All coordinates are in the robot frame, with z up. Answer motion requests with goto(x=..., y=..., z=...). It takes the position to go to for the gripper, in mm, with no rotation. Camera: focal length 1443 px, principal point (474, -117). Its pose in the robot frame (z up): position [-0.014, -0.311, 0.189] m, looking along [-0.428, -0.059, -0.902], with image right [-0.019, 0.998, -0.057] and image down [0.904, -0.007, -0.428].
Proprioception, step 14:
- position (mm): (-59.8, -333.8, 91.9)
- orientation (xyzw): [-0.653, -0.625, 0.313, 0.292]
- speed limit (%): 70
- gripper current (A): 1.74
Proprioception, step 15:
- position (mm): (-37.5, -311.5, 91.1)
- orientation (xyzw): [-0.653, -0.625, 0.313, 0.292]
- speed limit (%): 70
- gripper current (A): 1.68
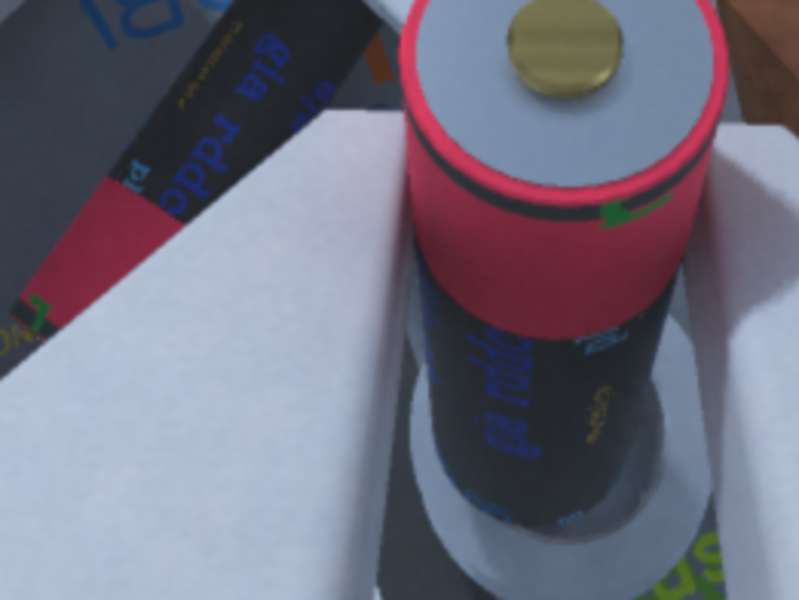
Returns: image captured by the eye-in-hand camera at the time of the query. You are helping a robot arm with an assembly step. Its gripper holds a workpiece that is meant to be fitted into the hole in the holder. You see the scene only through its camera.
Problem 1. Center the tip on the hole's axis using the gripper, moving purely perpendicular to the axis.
goto(x=-37.5, y=-308.6, z=91.1)
